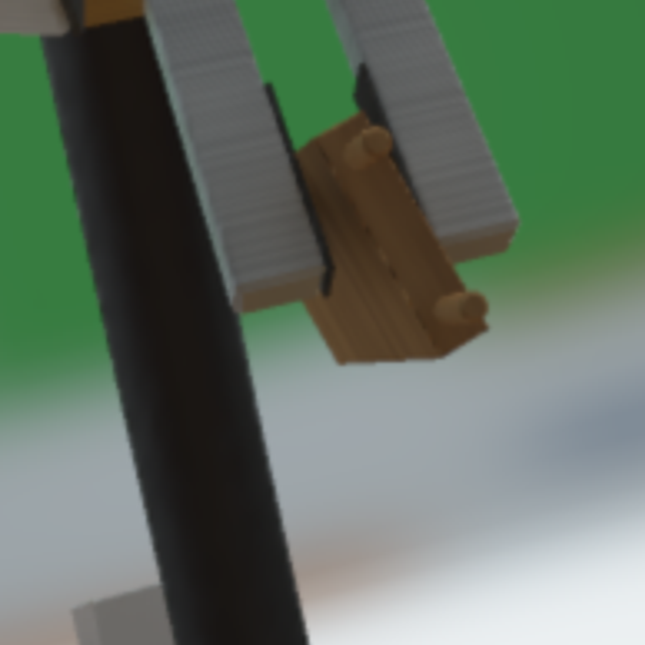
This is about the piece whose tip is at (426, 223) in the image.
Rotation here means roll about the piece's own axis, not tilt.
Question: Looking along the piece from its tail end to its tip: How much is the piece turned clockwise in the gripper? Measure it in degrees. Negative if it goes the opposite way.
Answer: +17
